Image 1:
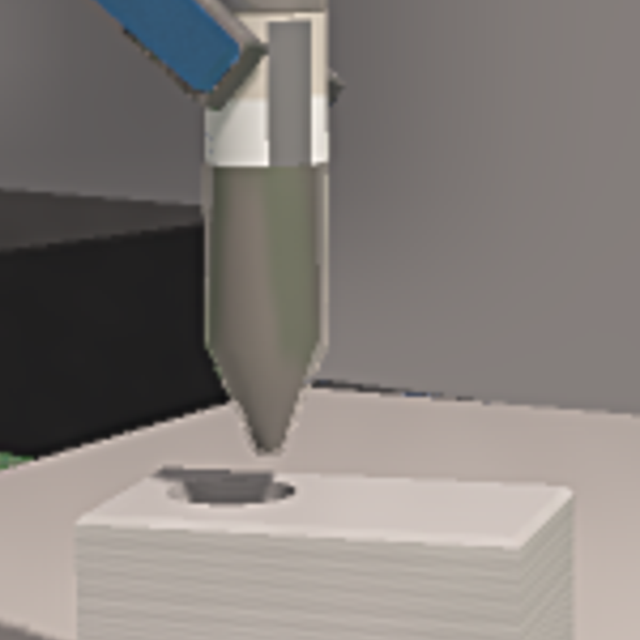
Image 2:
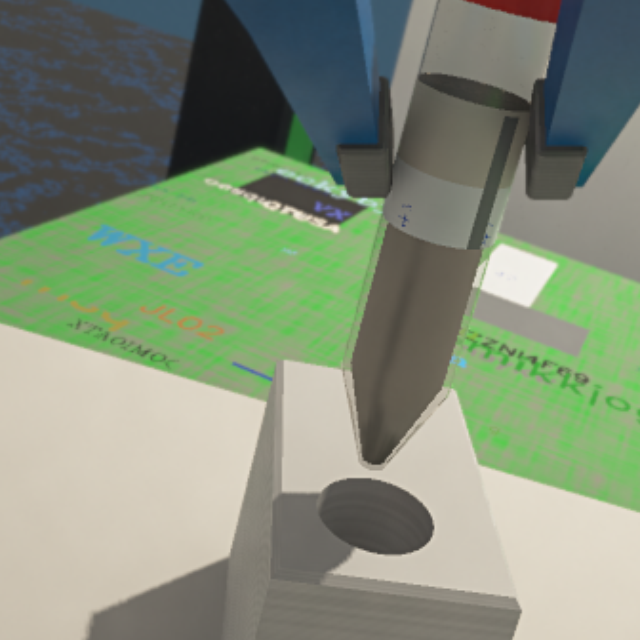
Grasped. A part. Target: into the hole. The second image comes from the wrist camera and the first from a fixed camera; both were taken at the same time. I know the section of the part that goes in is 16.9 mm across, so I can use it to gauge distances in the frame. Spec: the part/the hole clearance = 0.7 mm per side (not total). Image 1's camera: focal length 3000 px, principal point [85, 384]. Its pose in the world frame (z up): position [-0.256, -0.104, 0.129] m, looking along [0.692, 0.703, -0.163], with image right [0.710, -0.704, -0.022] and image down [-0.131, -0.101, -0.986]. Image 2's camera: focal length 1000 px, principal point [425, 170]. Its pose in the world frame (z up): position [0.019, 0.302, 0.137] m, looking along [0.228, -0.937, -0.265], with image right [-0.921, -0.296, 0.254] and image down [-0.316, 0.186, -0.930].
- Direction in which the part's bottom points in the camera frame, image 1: [0.02, 0.99, 0.16]
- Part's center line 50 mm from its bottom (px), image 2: [456, 160]
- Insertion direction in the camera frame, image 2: [-0.25, 0.93, 0.27]
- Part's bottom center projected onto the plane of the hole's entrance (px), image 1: [269, 491]
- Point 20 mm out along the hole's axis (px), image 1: [228, 348]
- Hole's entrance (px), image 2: [375, 514]
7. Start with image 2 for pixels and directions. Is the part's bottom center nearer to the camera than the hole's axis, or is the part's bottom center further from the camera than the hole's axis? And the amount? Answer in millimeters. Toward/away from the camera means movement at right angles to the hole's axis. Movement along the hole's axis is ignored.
Further, 4.5 mm
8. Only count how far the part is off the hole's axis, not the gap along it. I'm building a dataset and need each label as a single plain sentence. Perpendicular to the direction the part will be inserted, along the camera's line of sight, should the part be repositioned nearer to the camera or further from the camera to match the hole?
It should be repositioned nearer to the camera.
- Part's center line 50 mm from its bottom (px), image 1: [264, 88]
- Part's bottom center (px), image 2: [371, 462]
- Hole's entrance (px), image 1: [231, 491]
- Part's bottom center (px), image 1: [268, 451]
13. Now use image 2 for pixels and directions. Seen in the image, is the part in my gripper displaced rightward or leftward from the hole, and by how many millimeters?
Leftward, 2.8 mm
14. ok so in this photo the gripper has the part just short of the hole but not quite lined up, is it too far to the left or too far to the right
too far to the left
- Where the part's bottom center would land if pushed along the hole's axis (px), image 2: [363, 492]
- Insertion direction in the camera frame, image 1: [0.02, 0.99, 0.16]
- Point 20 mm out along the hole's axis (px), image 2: [408, 399]
